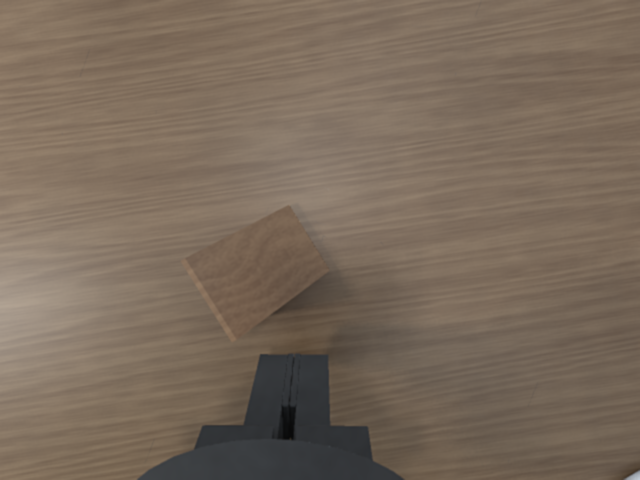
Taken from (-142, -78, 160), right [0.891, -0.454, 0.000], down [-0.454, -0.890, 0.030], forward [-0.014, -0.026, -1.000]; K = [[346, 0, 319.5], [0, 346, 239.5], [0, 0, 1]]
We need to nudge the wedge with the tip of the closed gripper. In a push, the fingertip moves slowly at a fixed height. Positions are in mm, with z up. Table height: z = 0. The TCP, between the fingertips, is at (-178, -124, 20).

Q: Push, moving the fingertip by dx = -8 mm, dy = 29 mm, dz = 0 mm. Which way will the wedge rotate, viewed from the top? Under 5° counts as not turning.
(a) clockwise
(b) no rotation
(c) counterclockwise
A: a

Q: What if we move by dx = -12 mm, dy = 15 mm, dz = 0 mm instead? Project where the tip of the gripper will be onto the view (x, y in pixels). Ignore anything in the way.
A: (251, 349)

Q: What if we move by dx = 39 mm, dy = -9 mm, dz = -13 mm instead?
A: (383, 336)

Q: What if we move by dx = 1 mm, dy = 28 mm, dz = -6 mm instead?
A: (267, 305)

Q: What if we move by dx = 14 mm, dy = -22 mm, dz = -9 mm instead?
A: (348, 391)

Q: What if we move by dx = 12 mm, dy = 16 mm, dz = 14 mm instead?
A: (301, 332)
